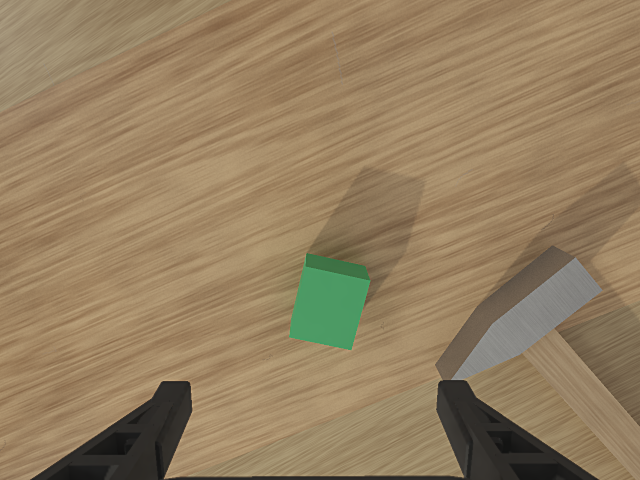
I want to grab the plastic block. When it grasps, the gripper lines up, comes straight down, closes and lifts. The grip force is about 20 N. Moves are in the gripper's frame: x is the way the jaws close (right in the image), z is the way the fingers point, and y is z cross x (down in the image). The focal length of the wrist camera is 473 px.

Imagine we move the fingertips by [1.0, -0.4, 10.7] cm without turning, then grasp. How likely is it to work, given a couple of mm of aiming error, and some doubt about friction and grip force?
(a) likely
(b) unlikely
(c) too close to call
a

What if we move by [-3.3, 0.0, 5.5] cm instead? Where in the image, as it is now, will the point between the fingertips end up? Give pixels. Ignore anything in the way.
[238, 323]

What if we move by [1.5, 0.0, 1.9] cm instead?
[356, 366]

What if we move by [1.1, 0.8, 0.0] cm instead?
[348, 417]

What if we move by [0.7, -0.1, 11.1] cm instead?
[328, 278]

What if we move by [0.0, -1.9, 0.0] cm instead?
[314, 340]

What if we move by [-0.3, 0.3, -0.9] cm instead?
[305, 424]
